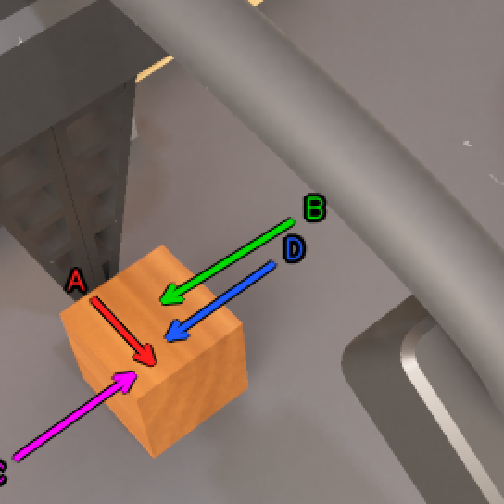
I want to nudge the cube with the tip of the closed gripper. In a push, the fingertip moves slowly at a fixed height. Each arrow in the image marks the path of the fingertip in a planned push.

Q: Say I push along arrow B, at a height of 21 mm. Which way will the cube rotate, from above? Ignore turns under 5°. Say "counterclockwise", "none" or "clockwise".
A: counterclockwise
